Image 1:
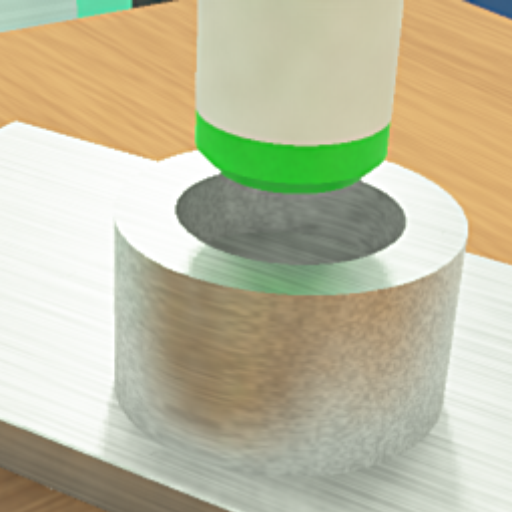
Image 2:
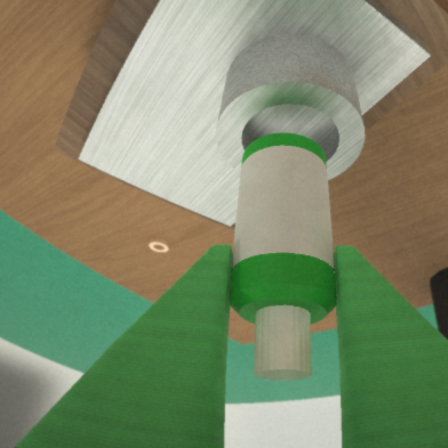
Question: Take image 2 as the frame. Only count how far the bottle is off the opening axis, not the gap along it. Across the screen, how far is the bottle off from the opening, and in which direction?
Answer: 1.6 mm to the left
